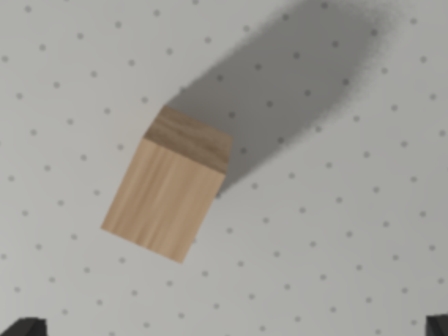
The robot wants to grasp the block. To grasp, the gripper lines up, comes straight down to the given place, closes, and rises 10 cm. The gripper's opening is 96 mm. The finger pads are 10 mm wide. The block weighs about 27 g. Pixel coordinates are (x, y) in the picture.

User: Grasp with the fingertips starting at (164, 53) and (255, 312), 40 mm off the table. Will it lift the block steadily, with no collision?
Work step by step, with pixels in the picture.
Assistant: Way in: clear.
The fingers overlap it by 2 mm from their tips.
They meet a corner or a slope.
That's too steep for friction to hold.
Answer: No
